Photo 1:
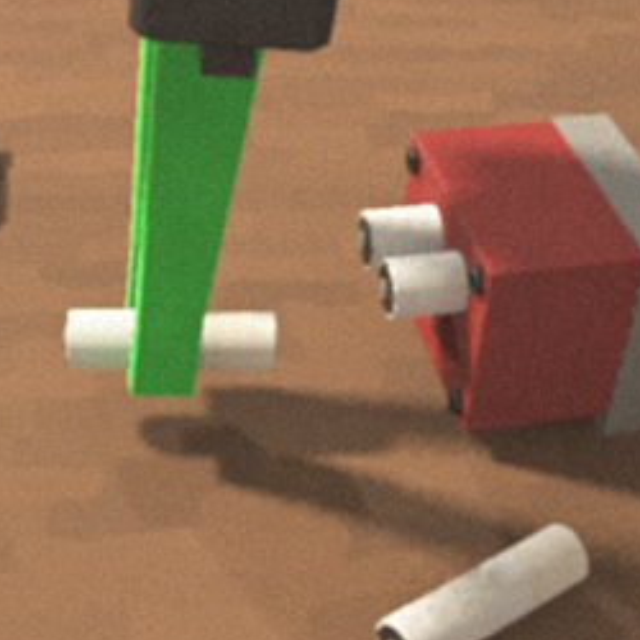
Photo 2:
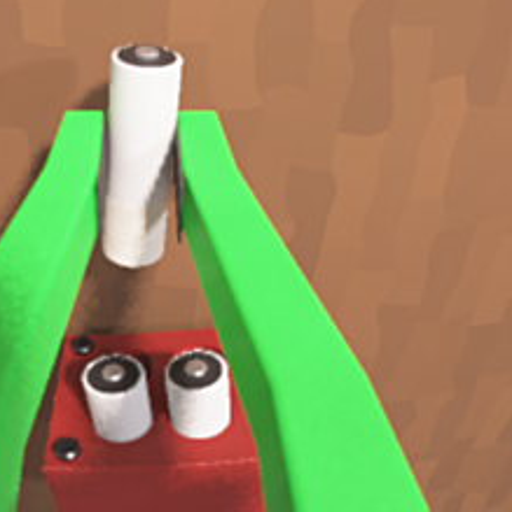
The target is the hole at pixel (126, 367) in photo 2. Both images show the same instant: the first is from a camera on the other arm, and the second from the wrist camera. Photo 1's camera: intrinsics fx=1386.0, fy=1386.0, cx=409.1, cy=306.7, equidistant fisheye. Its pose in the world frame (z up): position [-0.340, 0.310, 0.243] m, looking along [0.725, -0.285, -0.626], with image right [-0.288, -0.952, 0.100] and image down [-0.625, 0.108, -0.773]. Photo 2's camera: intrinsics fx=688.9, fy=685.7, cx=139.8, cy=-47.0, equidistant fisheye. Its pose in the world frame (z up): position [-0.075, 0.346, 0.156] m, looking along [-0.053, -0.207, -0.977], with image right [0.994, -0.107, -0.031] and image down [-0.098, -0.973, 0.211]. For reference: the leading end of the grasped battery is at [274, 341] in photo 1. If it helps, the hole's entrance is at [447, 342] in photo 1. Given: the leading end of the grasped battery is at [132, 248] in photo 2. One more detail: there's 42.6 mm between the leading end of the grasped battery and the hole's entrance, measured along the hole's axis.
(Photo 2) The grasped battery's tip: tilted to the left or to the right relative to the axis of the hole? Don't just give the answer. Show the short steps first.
Tip at [132, 248]
50 mm back along its center line: [146, 56]
If it were straight, that would be at [106, 55]
The difference has a component of 39.6 px to the right
At about 4.83 px/mm, that's 39.6 / 4.83 = 8.2 mm
Its rear end leans asin(8.2 / 50) = 9° that way, so its tip points to the left
Answer: left
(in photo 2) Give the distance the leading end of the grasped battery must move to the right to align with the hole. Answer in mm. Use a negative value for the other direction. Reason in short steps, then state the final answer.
Tip at [132, 248], hole at [126, 367]
Gap along the axis ≈ 42.6 mm
Pushed straight in, it lands at [150, 368]
Its miss has a component of 24.2 px to the right
Scale that way ≈ 3.73 px/mm
Offset = 24.2 / 3.73 = 6.5 mm
Answer: -6.5
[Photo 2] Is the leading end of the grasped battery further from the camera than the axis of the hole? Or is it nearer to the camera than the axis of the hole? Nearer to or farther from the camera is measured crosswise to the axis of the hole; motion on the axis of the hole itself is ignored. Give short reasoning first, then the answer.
Photo 2: tip at [132, 248], hole at [126, 367]
Photo 1: tip at [274, 341], hole at [447, 342]
Let g be the gap along the axis, d the offset away from photo 2's camera, and s the offset to the right in photo 2
s ≈ 6.5 mm
In photo 2 it looks 28.0 mm out along the axis: 0.69 g + 0.72 d - 0.02 s = 28.0
In photo 1 it looks -5.2 mm across the axis (down is positive): 0.83 d - 0.56 s = -5.2
Solving: g = 42.7 mm, d = -1.9 mm
Answer: nearer
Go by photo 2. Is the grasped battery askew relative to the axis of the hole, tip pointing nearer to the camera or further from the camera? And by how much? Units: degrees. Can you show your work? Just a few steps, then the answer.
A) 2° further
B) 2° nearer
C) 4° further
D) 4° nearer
If it were straight, the grasped battery would be seen about 54° from end-on
It's seen about 52° from end-on
Its rear end leans 54 - 52 = 2° nearer to the camera, so its tip points further from the camera
Answer: A
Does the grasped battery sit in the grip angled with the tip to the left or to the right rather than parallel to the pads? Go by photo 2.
left
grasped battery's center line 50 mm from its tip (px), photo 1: [69, 340]
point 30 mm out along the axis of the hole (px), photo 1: [330, 356]
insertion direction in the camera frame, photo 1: [0.95, -0.11, 0.29]
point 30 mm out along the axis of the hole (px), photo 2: [111, 287]
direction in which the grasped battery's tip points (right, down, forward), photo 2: [-0.06, 0.97, 0.22]
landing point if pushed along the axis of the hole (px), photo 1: [440, 322]
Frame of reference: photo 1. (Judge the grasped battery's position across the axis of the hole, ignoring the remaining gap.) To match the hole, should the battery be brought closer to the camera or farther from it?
Closer
